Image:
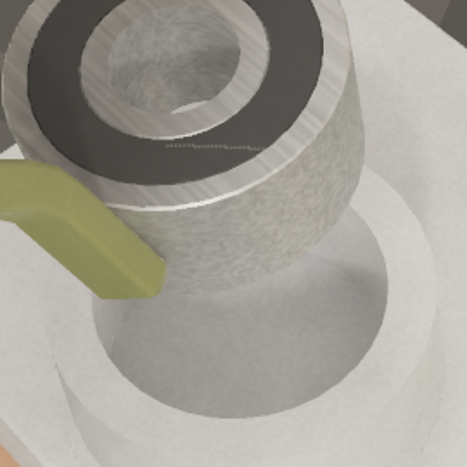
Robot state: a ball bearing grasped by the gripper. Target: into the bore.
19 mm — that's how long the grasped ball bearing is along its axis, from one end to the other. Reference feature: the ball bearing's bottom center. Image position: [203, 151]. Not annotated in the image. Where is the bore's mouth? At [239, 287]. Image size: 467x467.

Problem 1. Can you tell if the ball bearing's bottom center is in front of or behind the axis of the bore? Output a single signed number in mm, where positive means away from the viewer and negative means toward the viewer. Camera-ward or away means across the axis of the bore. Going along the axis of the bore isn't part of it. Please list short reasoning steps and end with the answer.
Bottom at [203, 151], bore at [239, 287]
Gap along the axis ≈ 28.2 mm
Pushed straight in, it lands at [221, 274]
Its miss has a component of 14.5 px away from the viewer
Scale that way ≈ 5.95 px/mm
Offset = 14.5 / 5.95 = 2.4 mm
=> 2.4
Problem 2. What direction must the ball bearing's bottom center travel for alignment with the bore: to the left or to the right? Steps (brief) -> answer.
Bottom at [203, 151], bore at [239, 287]
Gap along the axis ≈ 28.2 mm
Pushed straight in, it lands at [221, 274]
Its miss has a component of 16.2 px to the left
Scale that way ≈ 7.13 px/mm
Offset = 16.2 / 7.13 = 2.3 mm
=> Right
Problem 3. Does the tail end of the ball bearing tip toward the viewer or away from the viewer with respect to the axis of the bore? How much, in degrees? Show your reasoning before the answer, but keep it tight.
Bottom at [203, 151]
10 mm back along its center line: [188, 105]
If it were straight, that would be at [195, 100]
The difference has a component of 3.5 px toward the viewer
At about 6.42 px/mm, that's 3.5 / 6.42 = 0.5 mm
Its tail end leans asin(0.5 / 10) = 3° that way, so its bottom points away from the viewer
=> Toward, 3°
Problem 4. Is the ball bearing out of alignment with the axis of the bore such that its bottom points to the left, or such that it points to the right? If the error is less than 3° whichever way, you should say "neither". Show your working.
Bottom at [203, 151]
10 mm back along its center line: [188, 105]
If it were straight, that would be at [195, 100]
The difference has a component of 7.8 px to the left
At about 8.33 px/mm, that's 7.8 / 8.33 = 0.9 mm
Its tail end leans asin(0.9 / 10) = 5° that way, so its bottom points to the right
=> Right
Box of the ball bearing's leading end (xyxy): [44, 22, 364, 293]
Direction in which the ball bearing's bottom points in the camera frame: [0.13, 0.48, 0.87]
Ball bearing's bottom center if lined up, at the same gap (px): [223, 164]
